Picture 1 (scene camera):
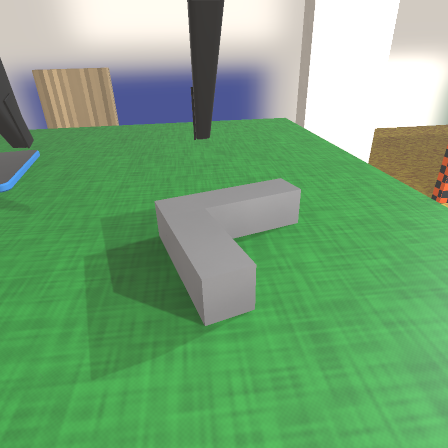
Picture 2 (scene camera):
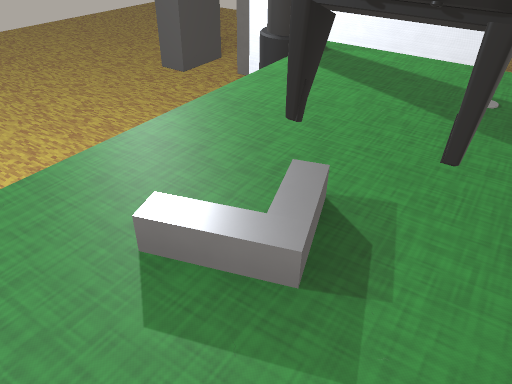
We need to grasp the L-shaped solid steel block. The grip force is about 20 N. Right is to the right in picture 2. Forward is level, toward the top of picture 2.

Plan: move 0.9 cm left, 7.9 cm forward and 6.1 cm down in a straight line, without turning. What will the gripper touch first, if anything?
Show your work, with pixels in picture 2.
Path of the gripper's tip: (364, 140) to (316, 165)
Height above the table: 7.7 cm to 1.6 cm
Nothing is in the way.
Answer: Nothing
